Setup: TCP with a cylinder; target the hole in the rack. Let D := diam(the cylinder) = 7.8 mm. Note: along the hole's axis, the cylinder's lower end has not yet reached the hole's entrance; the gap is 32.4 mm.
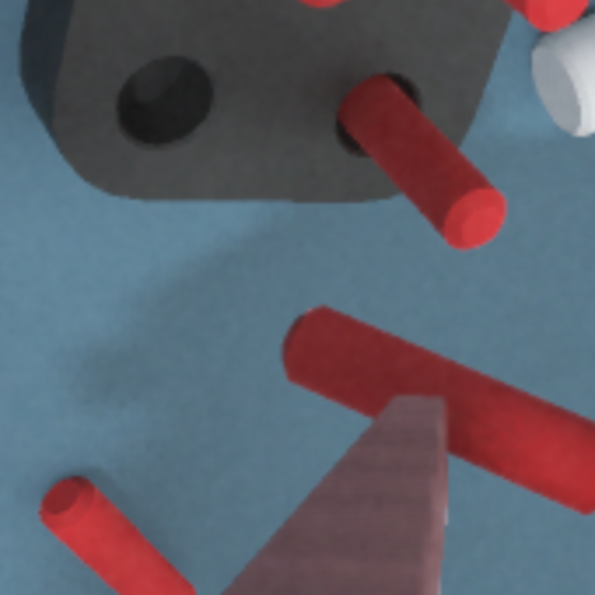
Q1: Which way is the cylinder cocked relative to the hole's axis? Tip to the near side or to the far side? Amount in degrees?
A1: Near side, 16 degrees
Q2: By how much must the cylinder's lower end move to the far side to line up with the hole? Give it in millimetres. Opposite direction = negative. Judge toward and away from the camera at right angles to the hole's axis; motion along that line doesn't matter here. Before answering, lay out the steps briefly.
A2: Tip at [296, 338], hole at [168, 104]
Gap along the axis ≈ 32.4 mm
Pushed straight in, it lands at [170, 161]
Its miss has a component of 48.8 px to the far side
Scale that way ≈ 7.66 px/mm
Offset = 48.8 / 7.66 = 6.4 mm
So: -6.4
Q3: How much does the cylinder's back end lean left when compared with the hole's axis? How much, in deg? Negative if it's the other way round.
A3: -27
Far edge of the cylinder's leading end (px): [302, 351]
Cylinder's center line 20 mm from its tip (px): [483, 421]
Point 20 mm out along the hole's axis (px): [243, 205]
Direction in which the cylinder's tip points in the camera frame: [-0.89, -0.35, 0.30]
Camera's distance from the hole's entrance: 15.5 cm
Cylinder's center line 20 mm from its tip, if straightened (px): [395, 478]
